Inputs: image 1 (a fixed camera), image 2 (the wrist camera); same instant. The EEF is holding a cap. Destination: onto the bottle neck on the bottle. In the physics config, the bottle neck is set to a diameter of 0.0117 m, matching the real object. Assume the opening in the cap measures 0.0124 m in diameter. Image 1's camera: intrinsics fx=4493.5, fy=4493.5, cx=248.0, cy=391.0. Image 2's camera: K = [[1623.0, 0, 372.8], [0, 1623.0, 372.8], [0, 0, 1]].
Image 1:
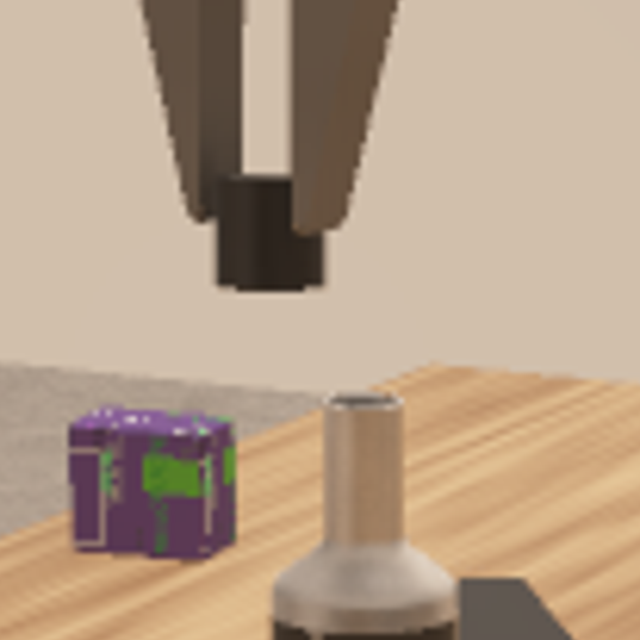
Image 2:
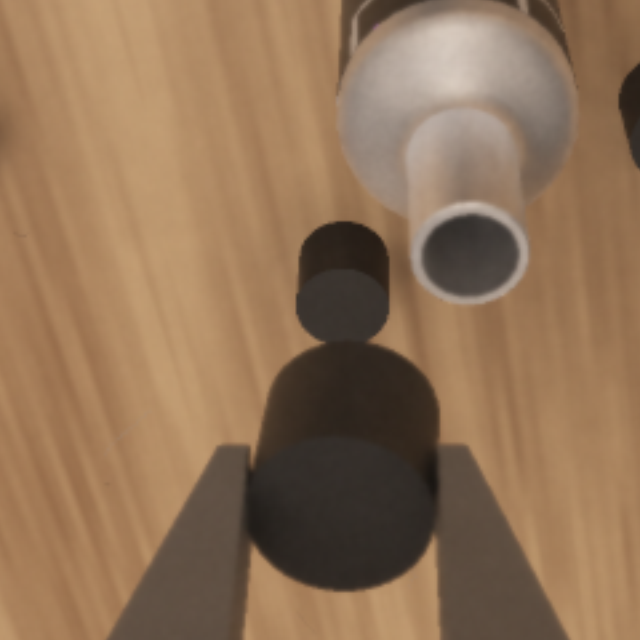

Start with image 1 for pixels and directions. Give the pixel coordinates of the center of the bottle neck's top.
(364, 399)

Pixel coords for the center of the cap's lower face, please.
(271, 287)

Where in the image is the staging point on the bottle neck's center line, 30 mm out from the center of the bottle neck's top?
(363, 192)

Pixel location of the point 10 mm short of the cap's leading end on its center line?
(271, 217)

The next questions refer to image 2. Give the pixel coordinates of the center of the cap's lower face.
(353, 414)

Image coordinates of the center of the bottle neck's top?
(470, 256)

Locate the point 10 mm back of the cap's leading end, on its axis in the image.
(344, 476)

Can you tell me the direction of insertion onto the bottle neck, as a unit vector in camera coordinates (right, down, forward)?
[0.00, -0.59, 0.80]

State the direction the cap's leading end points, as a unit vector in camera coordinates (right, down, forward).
[0.06, -0.52, 0.85]

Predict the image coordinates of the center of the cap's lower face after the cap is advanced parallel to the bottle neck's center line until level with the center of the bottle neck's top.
(354, 314)

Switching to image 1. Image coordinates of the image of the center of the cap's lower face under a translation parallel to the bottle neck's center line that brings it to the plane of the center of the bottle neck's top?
(272, 398)

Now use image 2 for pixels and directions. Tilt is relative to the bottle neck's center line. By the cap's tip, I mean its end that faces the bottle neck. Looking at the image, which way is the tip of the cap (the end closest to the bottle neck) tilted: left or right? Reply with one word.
right

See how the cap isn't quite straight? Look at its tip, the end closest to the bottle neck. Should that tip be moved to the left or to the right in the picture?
Left

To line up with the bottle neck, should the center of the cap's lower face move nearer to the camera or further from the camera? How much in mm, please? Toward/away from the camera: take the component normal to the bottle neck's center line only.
6.4 mm nearer

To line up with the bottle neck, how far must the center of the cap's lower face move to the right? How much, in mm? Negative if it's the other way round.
11.6

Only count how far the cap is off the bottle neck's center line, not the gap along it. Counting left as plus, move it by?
-11.6 mm

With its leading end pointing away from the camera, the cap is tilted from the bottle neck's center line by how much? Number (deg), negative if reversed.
5

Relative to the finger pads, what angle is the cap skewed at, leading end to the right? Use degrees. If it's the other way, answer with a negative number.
4
